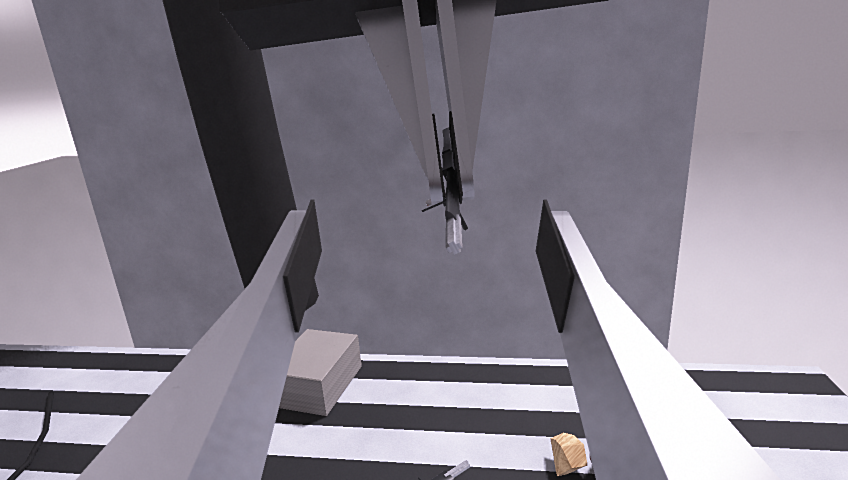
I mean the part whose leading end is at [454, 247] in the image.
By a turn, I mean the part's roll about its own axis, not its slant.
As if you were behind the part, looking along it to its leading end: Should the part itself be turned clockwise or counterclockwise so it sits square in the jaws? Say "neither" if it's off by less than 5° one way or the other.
Counterclockwise
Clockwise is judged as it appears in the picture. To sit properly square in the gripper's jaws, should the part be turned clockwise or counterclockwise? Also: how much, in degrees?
Clockwise, 19°
